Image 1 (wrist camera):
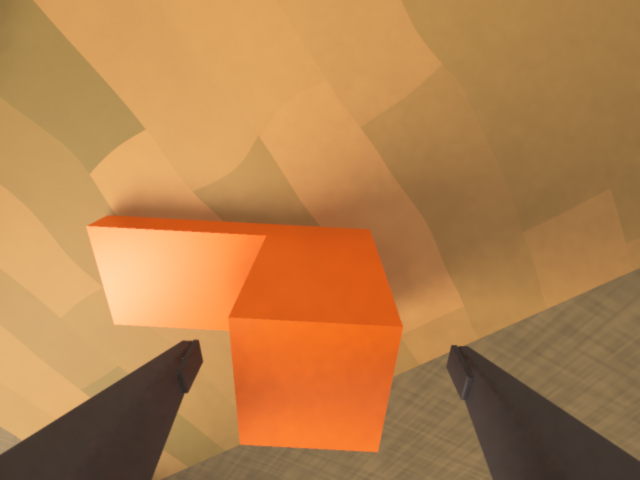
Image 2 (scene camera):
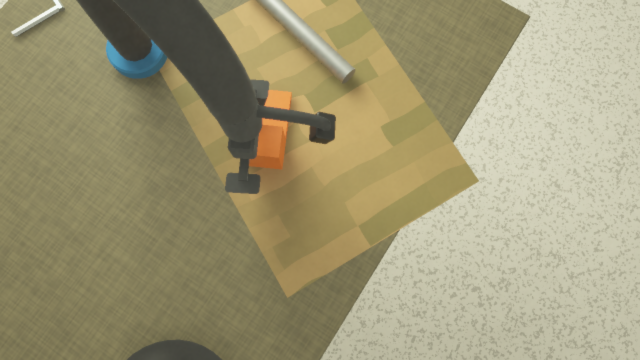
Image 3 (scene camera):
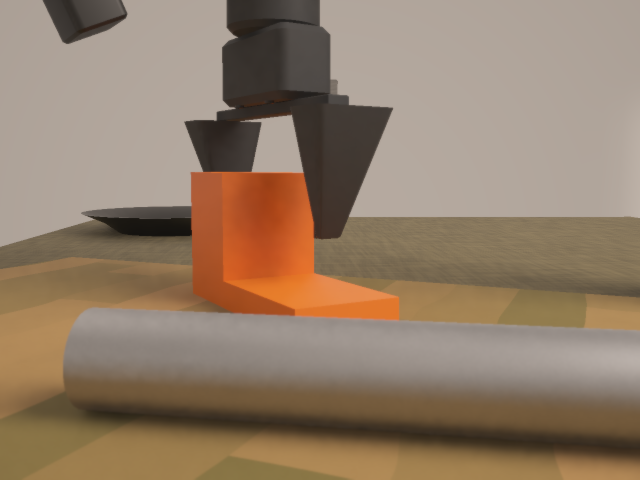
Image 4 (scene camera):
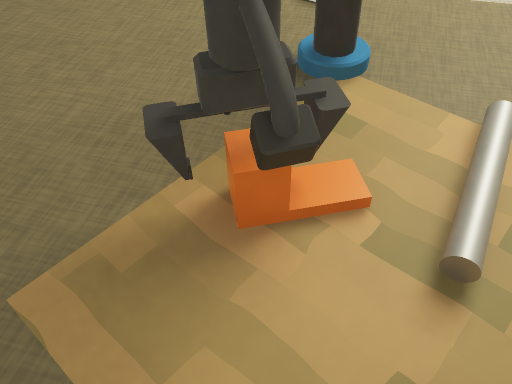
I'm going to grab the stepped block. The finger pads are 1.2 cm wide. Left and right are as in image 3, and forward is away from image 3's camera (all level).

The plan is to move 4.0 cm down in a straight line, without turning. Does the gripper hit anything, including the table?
Yes.
